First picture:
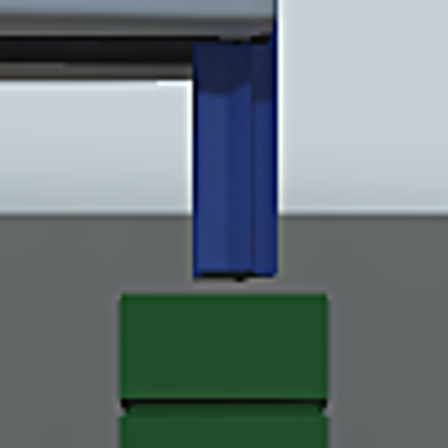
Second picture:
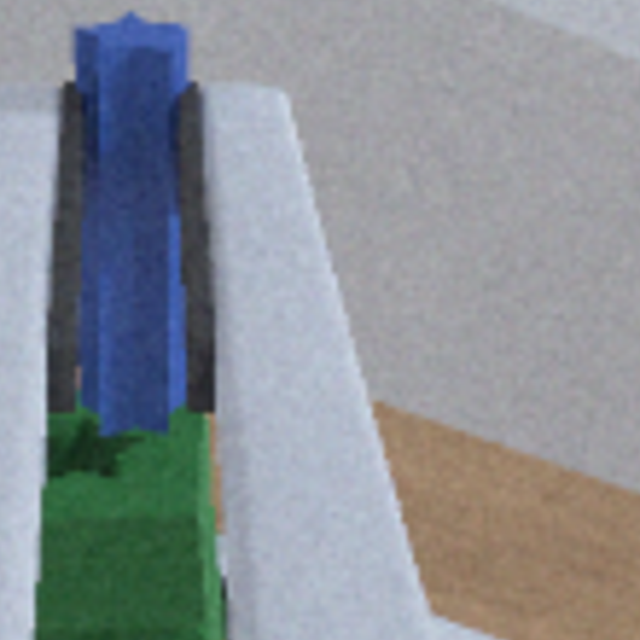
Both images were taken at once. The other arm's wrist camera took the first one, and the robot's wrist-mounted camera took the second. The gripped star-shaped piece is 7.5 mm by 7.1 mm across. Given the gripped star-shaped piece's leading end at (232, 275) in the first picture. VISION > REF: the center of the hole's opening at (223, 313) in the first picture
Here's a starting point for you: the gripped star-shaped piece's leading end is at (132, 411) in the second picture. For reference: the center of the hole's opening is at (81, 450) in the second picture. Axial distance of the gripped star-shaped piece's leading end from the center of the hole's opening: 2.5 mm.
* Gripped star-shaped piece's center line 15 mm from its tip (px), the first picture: (232, 101)
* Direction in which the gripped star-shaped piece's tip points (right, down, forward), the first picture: [0.00, 1.00, 0.00]
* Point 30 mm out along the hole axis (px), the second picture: (38, 50)
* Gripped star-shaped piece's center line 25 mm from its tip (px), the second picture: (132, 78)
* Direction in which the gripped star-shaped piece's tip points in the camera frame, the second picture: [-0.01, 0.91, 0.42]
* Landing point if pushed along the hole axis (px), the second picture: (135, 443)
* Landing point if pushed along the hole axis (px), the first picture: (232, 304)
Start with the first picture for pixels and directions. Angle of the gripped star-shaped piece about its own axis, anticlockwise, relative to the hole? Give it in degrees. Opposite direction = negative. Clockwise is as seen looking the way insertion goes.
5.0
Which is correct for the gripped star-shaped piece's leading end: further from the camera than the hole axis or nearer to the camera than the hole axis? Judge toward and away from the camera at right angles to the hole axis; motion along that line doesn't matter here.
Nearer
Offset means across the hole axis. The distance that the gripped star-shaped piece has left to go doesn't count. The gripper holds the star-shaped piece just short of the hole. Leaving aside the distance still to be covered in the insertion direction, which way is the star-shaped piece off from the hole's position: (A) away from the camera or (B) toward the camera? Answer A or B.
B
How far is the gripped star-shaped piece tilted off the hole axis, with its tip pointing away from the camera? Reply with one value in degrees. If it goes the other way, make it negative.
4.6
